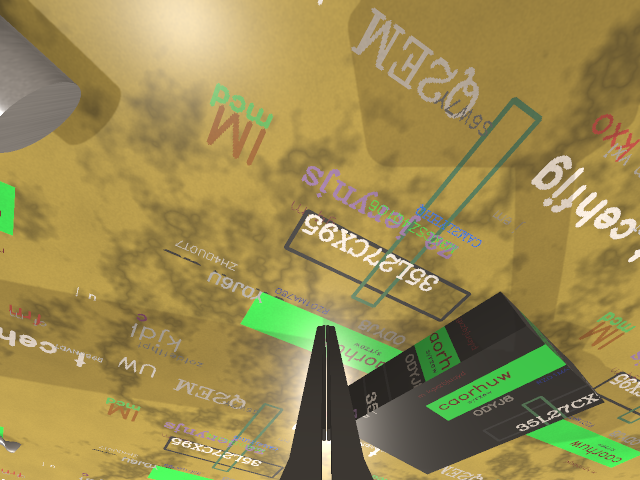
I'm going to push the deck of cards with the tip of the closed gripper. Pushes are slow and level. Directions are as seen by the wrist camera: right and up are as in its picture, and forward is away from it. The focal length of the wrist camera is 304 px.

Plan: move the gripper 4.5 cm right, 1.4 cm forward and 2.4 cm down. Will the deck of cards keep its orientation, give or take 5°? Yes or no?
Yes
